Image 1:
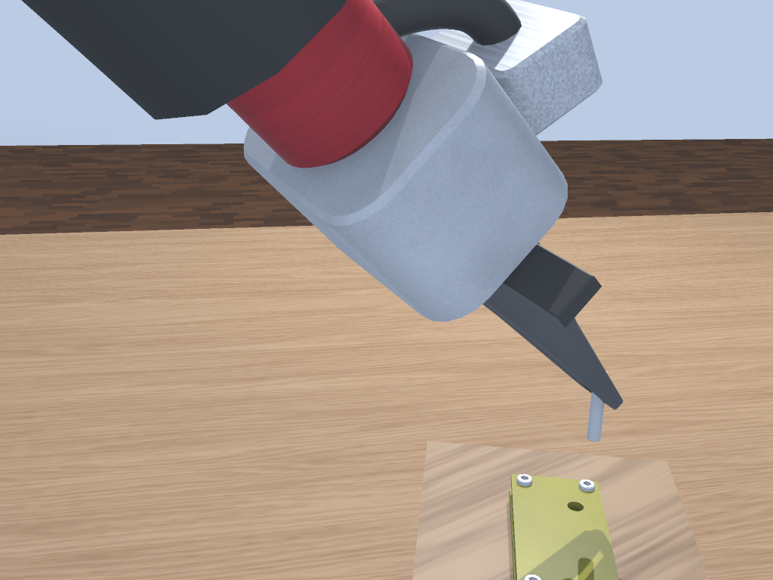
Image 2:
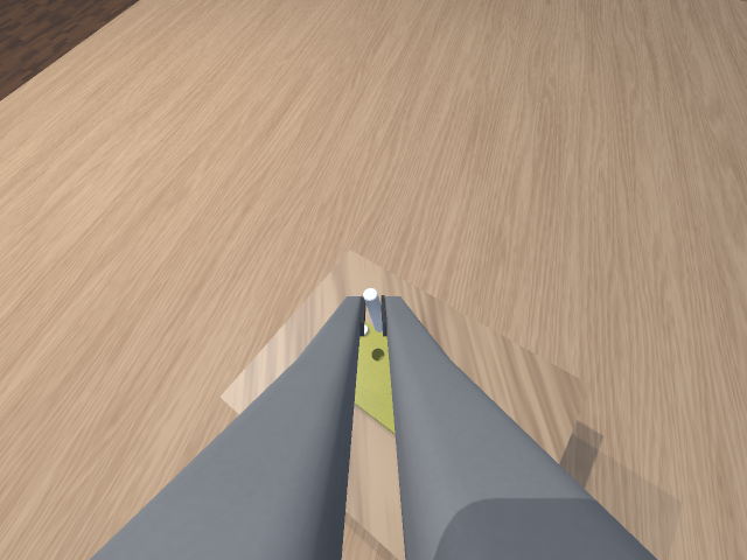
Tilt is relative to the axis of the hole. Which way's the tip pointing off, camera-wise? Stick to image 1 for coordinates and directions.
Toward the camera.
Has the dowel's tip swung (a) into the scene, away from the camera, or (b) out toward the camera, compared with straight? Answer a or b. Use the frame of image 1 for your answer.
b
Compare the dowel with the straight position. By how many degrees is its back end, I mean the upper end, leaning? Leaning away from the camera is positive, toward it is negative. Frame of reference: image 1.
+4°
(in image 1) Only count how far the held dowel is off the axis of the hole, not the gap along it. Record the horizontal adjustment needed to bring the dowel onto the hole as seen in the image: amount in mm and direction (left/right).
3 mm left
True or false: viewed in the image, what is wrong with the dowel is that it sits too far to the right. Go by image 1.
True
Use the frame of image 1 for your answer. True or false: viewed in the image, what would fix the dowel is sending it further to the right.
False
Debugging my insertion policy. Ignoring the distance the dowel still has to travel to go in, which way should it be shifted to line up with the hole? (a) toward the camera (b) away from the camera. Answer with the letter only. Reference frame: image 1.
b
